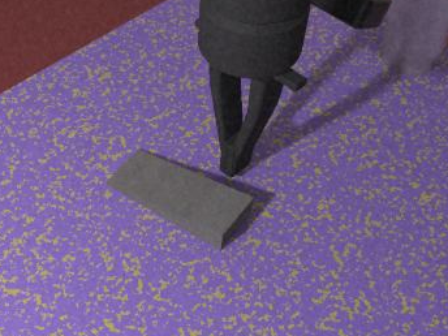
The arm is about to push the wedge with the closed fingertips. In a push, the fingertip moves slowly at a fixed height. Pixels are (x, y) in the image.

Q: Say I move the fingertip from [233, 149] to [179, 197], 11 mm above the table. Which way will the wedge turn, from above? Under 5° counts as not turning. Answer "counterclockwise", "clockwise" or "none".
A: counterclockwise
